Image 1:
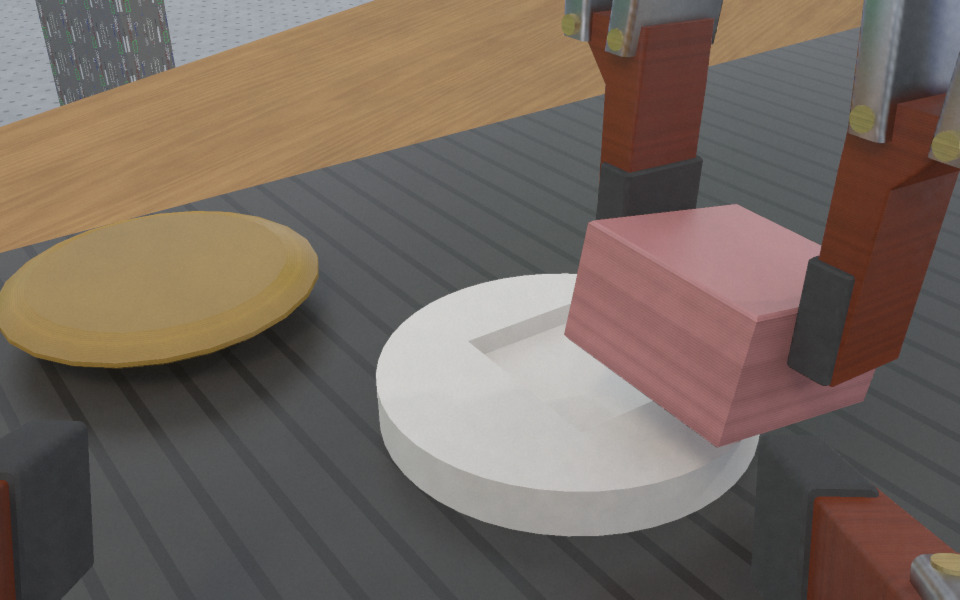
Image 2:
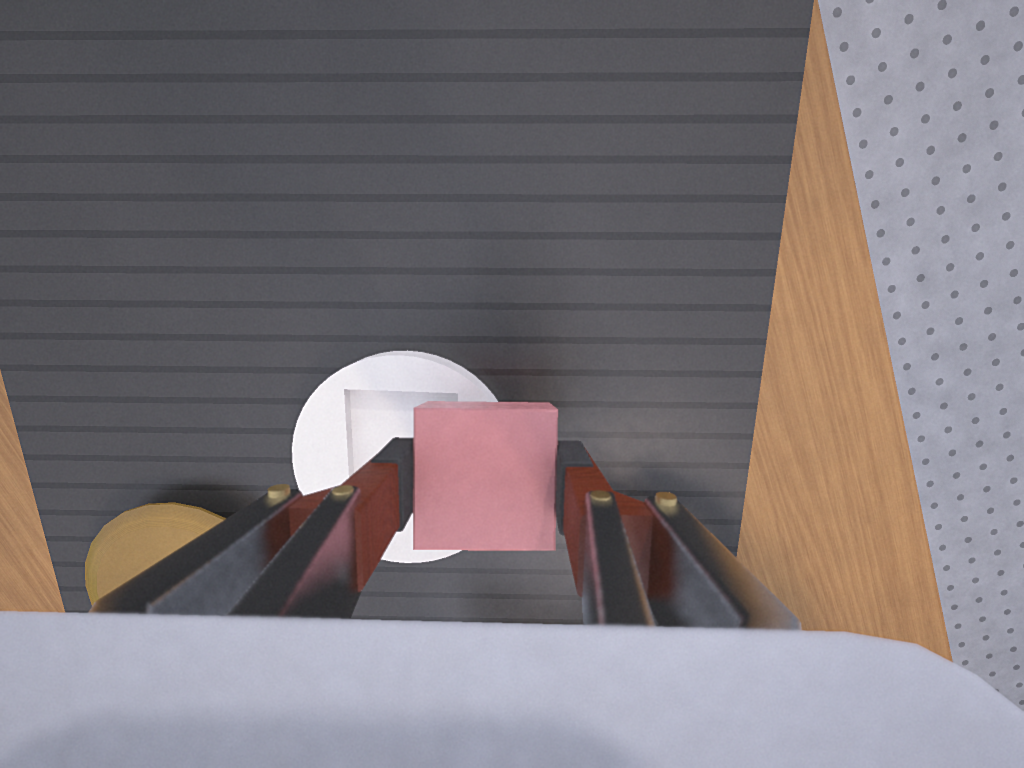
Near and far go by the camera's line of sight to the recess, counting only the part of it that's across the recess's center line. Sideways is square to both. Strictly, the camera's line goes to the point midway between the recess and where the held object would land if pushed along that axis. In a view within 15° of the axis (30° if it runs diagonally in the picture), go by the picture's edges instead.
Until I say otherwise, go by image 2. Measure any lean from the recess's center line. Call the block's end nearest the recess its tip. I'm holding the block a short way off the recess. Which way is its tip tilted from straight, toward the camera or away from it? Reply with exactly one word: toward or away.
away
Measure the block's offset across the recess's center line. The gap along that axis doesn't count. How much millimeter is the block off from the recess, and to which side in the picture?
35 mm to the right
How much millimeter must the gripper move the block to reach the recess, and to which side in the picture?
35 mm to the left
